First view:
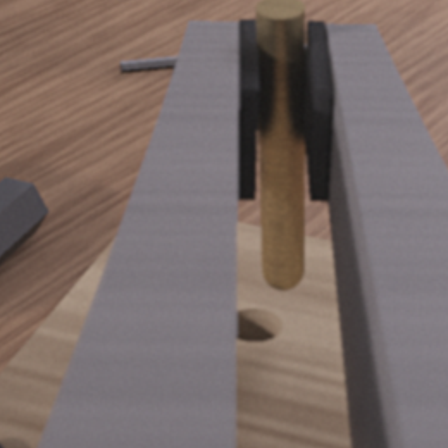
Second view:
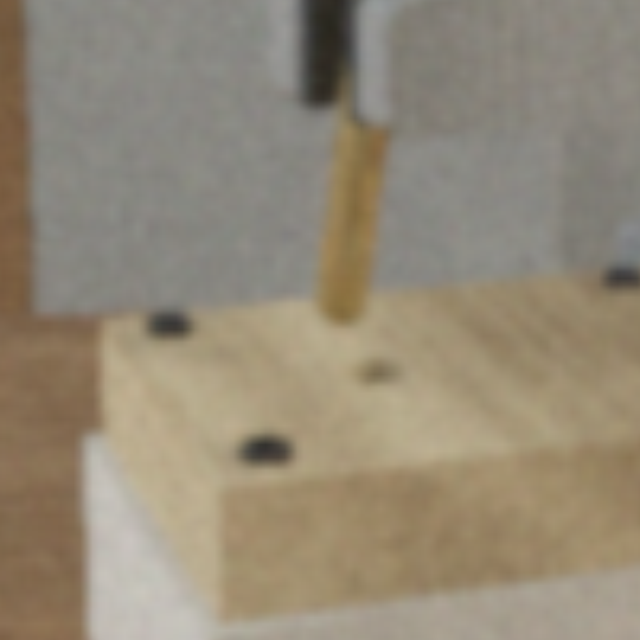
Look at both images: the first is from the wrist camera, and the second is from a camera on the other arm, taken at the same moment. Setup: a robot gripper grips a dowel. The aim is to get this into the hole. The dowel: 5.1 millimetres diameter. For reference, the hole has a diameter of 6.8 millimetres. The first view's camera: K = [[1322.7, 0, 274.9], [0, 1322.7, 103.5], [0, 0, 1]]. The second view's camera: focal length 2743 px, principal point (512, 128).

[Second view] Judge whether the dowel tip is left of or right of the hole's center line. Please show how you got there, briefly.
Tip at (338, 324), hole at (378, 371)
Gap along the axis ≈ 4.2 mm
Pushed straight in, it lands at (338, 366)
Its miss has a component of 40.1 px left
Scale that way ≈ 10.65 px/mm
Offset = 40.1 / 10.65 = 3.8 mm
So: Left

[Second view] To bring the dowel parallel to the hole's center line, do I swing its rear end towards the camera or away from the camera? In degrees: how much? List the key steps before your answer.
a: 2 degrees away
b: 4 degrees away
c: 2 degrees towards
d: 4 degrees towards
If it were straight, the dowel would be seen about 71° from end-on
It's seen about 73° from end-on
Its rear end leans 73 - 71 = 2° away from the camera, so its tip points towards the camera
So: c

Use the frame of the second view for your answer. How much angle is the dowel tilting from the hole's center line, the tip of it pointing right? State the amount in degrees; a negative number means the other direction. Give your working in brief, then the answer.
Tip at (338, 324)
10 mm back along its center line: (351, 222)
If it were straight, that would be at (338, 222)
The difference has a component of 13.1 px right
At about 10.77 px/mm, that's 13.1 / 10.77 = 1.2 mm
Its rear end leans asin(1.2 / 10) = 7° that way, so its tip points left
So: -7

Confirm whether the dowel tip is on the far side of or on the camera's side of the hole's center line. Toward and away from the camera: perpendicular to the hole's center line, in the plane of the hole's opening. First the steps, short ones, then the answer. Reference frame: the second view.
The second view: tip at (338, 324), hole at (378, 371)
The first view: tip at (283, 285), hole at (253, 325)
Let g be the gap along the axis, d the offset away from the second view's camera, and s the offset to the right in the second view
s ≈ -3.8 mm
In the second view it looks 4.4 mm out along the axis: 0.94 g + 0.34 d = 4.4
In the first view it looks 3.3 mm across the axis (right is positive): 0.81 d - 0.58 s = 3.3
Solving: g = 4.2 mm, d = 1.4 mm
So: Far side
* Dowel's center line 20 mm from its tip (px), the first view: (282, 144)
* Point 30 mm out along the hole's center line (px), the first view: (260, 94)
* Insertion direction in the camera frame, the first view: [-0.03, 0.90, 0.43]
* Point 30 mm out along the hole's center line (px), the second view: (378, 60)
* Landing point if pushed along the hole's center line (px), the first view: (282, 314)

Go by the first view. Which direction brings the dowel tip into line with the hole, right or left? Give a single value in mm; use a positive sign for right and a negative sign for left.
-3.3

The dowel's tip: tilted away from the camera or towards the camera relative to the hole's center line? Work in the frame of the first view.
Away

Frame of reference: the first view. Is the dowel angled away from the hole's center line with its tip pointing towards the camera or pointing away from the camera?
Away
